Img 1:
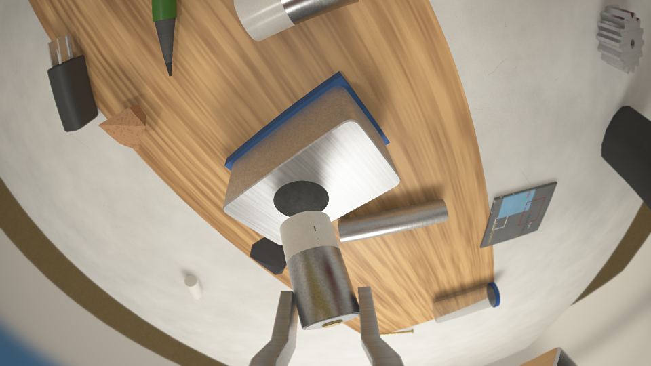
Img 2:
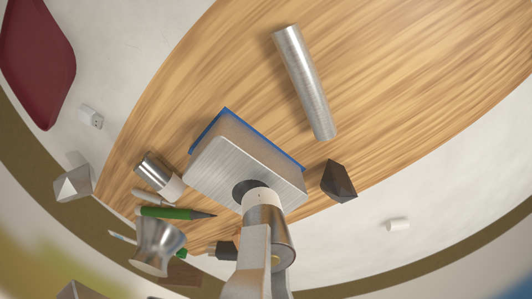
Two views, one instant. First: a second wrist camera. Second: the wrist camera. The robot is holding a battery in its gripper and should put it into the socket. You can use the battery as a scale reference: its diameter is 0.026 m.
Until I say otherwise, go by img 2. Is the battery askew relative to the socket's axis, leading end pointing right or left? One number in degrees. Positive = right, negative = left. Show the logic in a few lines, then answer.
Leading end at (260, 202)
50 mm back along its center line: (270, 260)
If it were straight, that would be at (263, 269)
The difference has a component of 7.4 px right
At about 1.96 px/mm, that's 7.4 / 1.96 = 3.8 mm
Its tail end leans asin(3.8 / 50) = 4° that way, so its leading end points left
Answer: -4
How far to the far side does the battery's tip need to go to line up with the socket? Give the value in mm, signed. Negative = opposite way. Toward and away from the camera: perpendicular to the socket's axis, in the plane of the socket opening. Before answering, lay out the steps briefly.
Img 2: leading end at (260, 202), socket at (251, 194)
Img 1: leading end at (305, 225), socket at (301, 200)
Let g be the gap along the axis, d the offset away from img 2's camera, and s the offset to the right in img 2
s ≈ 6.2 mm
In img 2 it looks 5.6 mm out along the axis: 0.7 g + 0.71 d - 0.02 s = 5.6
In img 1 it looks 1.2 mm across the axis (right is positive): -0.98 d - 0.19 s = 1.2
Solving: g = 10.6 mm, d = -2.4 mm
Answer: 2.4
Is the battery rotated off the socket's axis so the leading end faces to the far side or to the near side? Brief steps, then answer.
If it were straight, the battery would be seen about 47° from end-on
It's seen about 36° from end-on
Its tail end leans 47 - 36 = 11° to the near side, so its leading end points to the far side
Answer: far side
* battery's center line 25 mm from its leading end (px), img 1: (317, 270)
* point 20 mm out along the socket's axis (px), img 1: (303, 233)
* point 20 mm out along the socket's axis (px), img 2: (251, 215)
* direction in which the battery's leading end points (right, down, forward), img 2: [-0.12, -0.37, 0.92]
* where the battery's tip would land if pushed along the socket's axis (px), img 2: (260, 191)
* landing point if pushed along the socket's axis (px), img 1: (304, 209)
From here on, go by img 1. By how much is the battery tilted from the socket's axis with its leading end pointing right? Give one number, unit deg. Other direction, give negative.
-10
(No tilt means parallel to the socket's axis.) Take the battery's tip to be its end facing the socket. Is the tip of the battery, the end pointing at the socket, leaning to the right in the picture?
No
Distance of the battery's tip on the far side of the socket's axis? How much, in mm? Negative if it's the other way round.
6.6
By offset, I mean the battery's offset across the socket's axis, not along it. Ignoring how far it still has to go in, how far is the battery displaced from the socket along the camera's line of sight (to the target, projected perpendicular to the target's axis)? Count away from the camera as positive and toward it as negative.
+6.6 mm
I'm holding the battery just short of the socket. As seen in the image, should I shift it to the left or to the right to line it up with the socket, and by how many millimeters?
To the left, 1.1 mm
